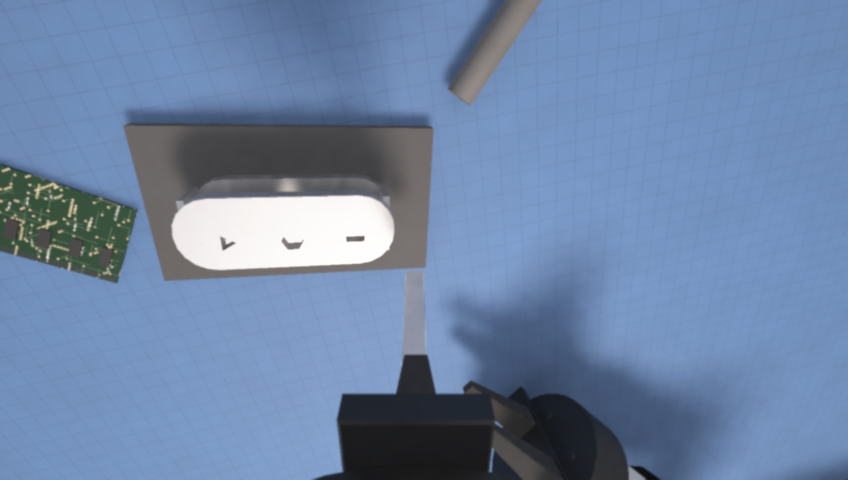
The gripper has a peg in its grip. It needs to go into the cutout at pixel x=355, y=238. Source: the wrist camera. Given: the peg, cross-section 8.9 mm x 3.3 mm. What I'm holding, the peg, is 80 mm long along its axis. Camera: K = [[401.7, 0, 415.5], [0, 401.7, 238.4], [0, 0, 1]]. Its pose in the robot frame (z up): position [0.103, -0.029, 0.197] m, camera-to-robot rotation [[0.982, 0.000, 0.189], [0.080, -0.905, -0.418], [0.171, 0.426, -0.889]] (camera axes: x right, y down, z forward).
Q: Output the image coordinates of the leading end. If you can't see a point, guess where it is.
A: (414, 272)
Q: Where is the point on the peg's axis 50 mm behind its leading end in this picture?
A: (414, 335)
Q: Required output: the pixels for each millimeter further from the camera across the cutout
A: 1.9
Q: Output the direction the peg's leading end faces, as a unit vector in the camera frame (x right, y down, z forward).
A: [0.00, -0.42, 0.91]
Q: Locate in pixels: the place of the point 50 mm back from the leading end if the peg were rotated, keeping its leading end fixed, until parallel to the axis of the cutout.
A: (436, 336)
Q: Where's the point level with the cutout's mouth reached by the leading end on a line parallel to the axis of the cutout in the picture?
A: (413, 268)
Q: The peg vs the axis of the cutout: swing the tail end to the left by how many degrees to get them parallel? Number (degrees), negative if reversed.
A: -9.5
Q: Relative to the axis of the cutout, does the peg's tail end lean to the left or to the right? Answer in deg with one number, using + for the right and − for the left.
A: -9.5
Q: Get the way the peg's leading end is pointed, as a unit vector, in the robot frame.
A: [0.17, 0.00, -0.99]
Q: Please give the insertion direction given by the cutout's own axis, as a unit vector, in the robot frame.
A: [0.00, 0.00, -1.00]
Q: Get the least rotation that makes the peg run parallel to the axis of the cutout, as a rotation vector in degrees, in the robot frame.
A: [0, 10, 0]
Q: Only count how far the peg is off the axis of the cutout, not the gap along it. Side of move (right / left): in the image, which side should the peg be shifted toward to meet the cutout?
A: Left
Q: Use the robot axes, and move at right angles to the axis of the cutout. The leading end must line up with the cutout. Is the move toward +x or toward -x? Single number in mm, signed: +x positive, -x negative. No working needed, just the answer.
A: -29.7
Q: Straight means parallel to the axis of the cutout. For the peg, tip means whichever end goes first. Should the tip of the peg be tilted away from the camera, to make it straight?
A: No
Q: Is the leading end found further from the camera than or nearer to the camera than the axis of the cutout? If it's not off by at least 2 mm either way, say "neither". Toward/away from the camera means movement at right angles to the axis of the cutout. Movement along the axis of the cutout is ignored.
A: further
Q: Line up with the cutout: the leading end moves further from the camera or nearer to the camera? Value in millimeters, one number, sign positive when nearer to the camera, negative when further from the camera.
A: 23.4
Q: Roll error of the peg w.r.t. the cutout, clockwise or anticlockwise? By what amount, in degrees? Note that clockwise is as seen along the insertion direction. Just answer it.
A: anticlockwise, 2.2°
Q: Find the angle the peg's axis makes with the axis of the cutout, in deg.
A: 9.9°
